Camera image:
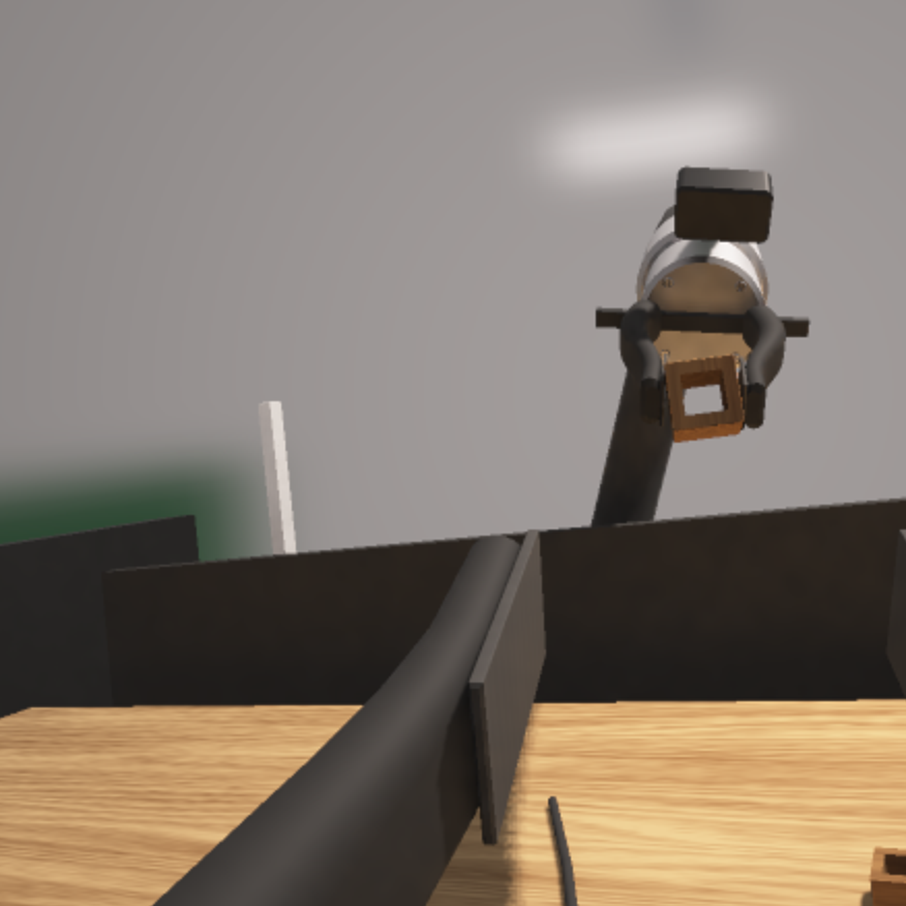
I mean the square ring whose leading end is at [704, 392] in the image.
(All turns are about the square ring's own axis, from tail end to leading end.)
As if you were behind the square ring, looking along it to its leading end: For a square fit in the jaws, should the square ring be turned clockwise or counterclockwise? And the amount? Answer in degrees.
Counterclockwise, 11 degrees
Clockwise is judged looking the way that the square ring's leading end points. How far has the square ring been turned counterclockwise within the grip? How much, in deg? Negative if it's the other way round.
-11
